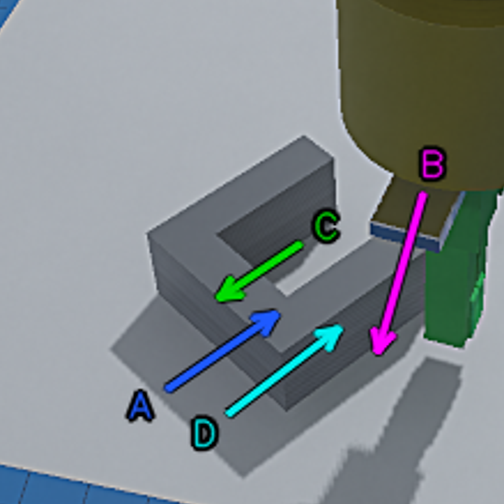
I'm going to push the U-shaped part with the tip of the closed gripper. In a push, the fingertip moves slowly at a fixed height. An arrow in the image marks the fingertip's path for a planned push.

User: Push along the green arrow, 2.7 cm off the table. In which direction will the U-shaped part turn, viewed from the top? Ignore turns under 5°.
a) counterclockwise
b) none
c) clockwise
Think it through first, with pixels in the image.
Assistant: The push goes from (299, 244) to (220, 297).
In the image, it goes mostly left.
The center of mass is at (283, 275). Projected to the push's height, it's at (281, 255).
The push's line passes through the center of mass.
Pushing left, through the center of mass, slides it with almost no turn.
Answer: b
